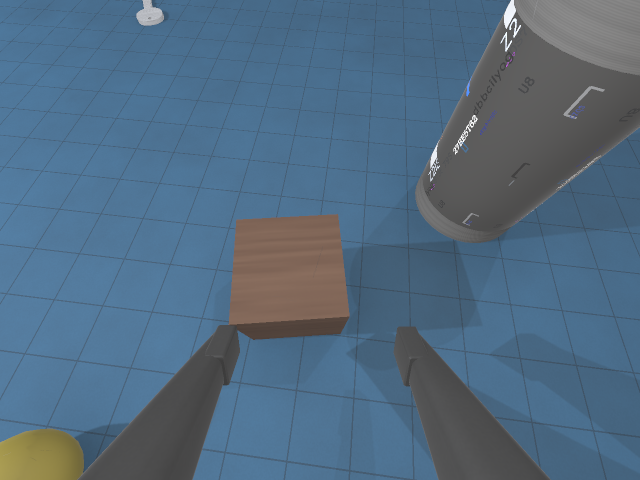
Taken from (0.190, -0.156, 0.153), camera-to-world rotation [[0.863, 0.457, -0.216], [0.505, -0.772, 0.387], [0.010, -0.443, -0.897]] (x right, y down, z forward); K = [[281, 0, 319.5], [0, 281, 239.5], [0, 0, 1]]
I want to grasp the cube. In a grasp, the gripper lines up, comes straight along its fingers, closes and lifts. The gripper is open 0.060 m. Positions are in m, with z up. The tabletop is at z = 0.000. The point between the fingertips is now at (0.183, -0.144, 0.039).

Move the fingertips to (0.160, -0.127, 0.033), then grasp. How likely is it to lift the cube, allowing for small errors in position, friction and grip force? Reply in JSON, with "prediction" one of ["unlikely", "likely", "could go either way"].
{"prediction": "likely"}

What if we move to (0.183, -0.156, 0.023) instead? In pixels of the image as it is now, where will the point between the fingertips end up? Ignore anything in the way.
(302, 369)

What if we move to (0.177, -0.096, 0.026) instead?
(356, 248)

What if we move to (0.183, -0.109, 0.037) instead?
(357, 267)

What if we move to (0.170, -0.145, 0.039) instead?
(288, 324)

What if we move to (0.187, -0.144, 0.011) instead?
(324, 351)

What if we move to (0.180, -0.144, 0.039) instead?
(309, 334)

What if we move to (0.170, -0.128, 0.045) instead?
(311, 282)
